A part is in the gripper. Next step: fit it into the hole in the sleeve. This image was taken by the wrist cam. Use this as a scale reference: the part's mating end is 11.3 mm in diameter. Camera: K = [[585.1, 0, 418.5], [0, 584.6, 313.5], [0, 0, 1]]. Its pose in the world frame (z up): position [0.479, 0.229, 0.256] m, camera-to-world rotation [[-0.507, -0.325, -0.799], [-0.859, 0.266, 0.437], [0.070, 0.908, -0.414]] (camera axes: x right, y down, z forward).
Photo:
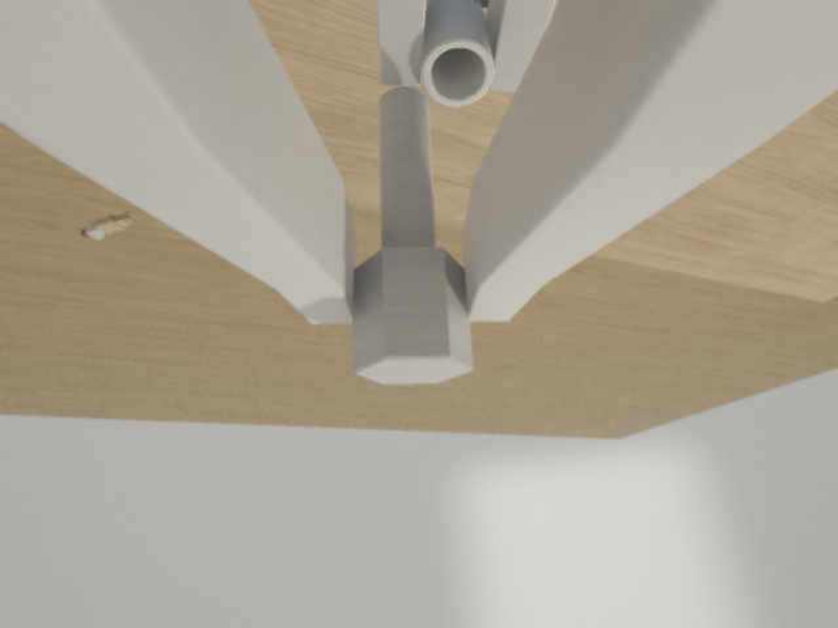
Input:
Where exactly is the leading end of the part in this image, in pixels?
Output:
[403, 99]

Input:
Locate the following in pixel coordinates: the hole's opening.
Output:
[457, 75]

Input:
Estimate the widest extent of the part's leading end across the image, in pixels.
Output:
36 px

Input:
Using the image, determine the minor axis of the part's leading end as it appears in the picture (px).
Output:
25 px

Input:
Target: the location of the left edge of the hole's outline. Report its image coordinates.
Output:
[430, 77]

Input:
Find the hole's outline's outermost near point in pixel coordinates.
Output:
[457, 48]

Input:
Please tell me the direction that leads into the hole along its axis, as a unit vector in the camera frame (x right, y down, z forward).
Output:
[-0.02, -0.79, 0.61]

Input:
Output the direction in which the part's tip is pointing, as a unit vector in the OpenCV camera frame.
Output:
[-0.04, -0.94, 0.33]

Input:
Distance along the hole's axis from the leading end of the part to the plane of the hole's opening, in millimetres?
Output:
1.4 mm

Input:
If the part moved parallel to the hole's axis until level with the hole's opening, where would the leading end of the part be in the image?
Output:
[403, 95]

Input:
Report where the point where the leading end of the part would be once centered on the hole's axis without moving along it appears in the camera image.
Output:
[458, 78]

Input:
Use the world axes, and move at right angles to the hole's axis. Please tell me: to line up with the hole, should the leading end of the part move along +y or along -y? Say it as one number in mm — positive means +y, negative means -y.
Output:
-12.9

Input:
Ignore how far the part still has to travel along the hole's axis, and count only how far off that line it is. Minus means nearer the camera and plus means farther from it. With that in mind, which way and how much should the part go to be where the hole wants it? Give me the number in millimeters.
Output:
-4.0 mm

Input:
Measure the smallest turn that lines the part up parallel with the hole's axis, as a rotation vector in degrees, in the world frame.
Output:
[8, 16, -1]

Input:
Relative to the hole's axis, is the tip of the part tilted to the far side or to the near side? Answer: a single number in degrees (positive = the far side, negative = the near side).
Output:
-18.1

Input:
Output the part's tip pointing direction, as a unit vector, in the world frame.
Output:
[0.06, -0.07, -1.00]

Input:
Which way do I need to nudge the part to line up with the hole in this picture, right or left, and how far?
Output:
Right, 12.5 mm
